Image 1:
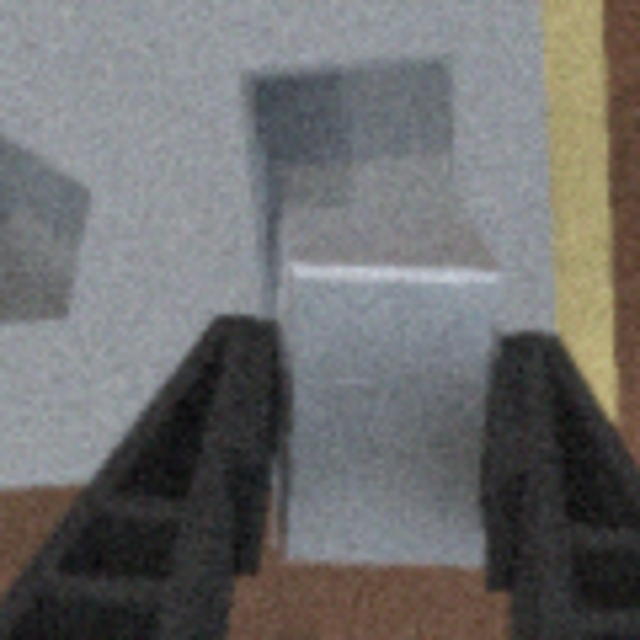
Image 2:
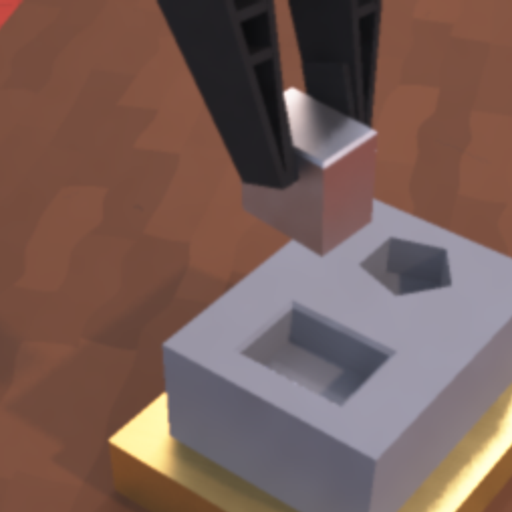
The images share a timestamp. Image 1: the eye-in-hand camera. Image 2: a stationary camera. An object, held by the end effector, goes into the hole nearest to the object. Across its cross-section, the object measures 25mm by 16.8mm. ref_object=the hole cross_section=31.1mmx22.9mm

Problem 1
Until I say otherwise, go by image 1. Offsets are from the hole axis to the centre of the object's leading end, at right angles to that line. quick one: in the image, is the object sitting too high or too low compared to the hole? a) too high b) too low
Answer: b
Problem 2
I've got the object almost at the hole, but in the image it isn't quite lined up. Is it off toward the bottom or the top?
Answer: bottom
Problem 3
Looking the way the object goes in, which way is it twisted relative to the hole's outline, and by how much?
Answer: Clockwise, 7°
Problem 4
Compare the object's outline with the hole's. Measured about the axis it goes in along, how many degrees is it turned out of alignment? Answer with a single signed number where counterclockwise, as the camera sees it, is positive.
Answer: -7 degrees
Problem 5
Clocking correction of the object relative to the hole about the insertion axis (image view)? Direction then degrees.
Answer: CCW 7 deg
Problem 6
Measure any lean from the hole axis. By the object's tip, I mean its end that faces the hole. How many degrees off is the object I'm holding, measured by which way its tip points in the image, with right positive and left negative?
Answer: -4°
